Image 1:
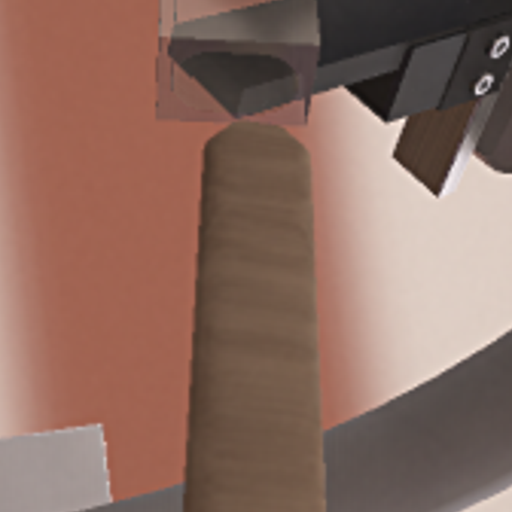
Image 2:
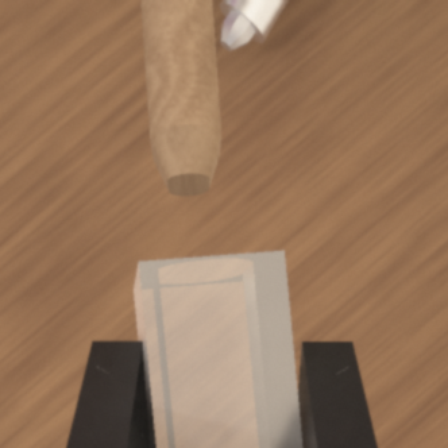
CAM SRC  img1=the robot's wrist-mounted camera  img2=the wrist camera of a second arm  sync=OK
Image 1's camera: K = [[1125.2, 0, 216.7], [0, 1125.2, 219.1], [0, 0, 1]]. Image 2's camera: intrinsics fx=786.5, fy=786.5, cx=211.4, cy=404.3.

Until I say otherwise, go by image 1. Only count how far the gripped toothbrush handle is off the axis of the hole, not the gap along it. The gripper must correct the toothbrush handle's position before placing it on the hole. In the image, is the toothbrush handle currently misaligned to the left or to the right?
To the right

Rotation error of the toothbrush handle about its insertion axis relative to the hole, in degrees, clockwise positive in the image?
+6

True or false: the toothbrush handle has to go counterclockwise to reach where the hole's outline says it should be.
True.

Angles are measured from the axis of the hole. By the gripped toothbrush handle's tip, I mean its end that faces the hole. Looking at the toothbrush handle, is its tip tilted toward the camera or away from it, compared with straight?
away

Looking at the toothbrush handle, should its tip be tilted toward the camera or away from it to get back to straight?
toward

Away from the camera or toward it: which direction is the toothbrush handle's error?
Away from the camera.

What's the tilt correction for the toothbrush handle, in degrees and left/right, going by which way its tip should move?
2° left

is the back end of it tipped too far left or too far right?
left

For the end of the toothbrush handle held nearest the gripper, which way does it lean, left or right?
left
